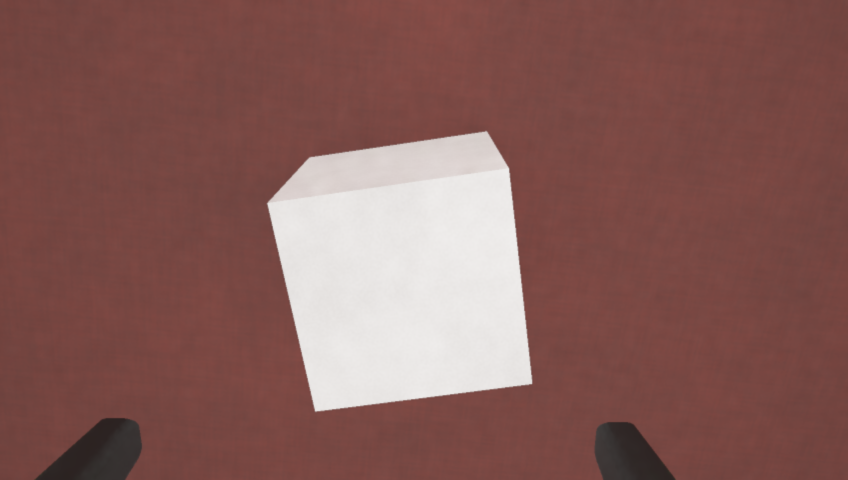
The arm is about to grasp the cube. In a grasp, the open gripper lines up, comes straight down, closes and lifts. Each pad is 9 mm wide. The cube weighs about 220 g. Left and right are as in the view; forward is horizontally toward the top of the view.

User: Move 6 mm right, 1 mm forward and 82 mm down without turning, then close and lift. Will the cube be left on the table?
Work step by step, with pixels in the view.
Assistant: Open fingertips: (275, 269) and (546, 271)
Their height above the table: 43 mm
Way in: clear.
The fingers overlap it by 19 mm from their tips.
Width at the pads: 63 mm
Once gripped, the pads press on it about 10° from head-on.
Weight: about 220 g
Center of mass: (408, 258), 1 mm horizontally from the middle of where it's gripped
The pads can hold that.
Answer: No

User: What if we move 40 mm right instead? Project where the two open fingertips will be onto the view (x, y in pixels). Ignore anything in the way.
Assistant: (364, 437) and (820, 440)

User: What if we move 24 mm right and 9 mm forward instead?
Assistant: (272, 395) and (737, 398)

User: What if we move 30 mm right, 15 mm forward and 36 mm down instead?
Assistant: (332, 284) and (693, 287)

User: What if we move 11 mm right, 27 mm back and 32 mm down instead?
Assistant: (257, 451) and (597, 454)

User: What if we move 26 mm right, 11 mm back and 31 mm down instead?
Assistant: (316, 398) and (670, 401)
